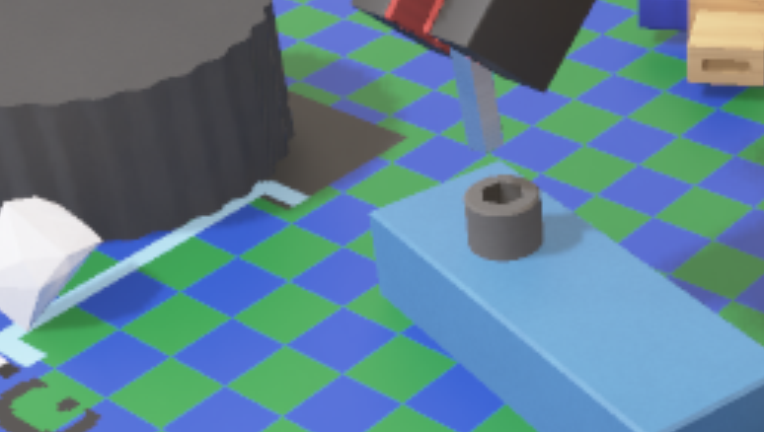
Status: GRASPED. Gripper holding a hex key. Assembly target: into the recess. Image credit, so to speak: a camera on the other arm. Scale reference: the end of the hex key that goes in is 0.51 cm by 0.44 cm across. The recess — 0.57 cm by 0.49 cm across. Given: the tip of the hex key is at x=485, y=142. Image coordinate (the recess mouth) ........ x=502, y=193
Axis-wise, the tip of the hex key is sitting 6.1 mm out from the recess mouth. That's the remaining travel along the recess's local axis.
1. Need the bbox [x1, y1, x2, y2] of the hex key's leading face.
[468, 130, 503, 154]
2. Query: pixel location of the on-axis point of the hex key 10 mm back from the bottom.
x=474, y=76
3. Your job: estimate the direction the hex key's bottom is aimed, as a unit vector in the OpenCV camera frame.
[0.09, 0.71, 0.70]
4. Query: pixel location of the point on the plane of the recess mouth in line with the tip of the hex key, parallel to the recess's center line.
x=489, y=184
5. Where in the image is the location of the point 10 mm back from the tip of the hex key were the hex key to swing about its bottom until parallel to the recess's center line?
x=479, y=70
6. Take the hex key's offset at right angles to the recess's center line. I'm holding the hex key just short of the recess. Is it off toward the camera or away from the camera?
It's off away from the camera.
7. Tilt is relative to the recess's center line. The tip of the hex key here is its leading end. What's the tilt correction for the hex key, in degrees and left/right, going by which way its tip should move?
4° left
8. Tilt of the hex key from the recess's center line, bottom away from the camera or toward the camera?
away
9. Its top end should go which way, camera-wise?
Away from the camera.
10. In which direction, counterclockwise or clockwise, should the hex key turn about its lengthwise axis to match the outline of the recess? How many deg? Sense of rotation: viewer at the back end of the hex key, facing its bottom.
Unclear from this view: somewhere between 19 degrees clockwise and 14 degrees counterclockwise. A closer look or another angle would help.
